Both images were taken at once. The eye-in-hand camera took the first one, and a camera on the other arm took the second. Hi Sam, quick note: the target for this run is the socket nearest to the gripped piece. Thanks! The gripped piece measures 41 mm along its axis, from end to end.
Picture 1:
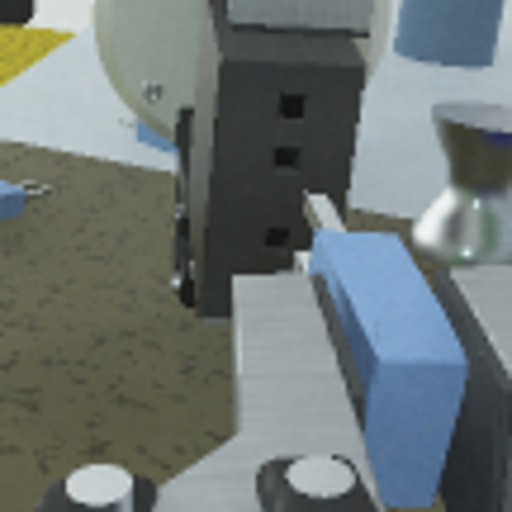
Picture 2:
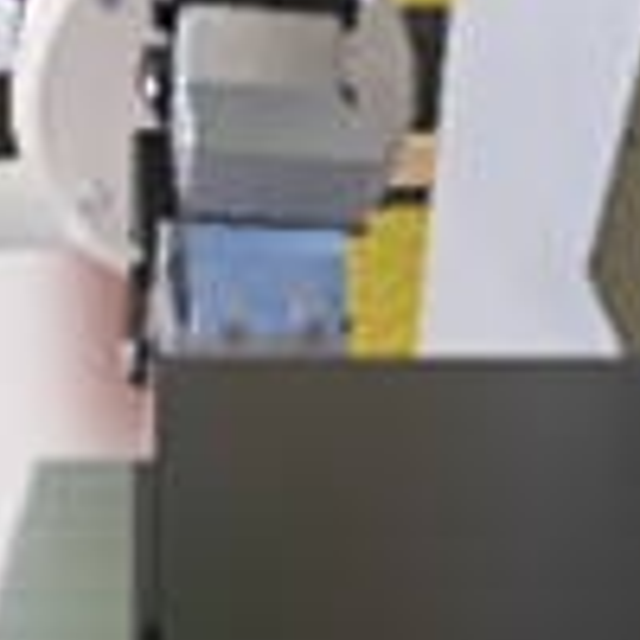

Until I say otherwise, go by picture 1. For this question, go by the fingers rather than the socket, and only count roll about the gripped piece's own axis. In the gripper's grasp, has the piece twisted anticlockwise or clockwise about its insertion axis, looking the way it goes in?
Clockwise
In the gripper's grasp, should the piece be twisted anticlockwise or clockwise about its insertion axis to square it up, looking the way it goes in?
Anticlockwise
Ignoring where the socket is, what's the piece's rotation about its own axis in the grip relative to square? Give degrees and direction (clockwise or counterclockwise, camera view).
8° clockwise
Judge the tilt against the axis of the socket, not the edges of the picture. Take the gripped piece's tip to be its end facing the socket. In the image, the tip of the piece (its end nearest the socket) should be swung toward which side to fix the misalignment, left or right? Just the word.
right
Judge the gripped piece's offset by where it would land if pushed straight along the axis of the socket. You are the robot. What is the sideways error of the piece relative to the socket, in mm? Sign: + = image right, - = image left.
-1 mm
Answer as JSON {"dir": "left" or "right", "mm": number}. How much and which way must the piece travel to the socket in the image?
{"dir": "right", "mm": 1}
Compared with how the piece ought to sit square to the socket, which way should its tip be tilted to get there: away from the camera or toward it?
Away from the camera
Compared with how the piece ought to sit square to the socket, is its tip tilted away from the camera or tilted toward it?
Toward it
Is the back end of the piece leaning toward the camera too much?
No
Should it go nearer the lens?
Yes
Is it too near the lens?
No
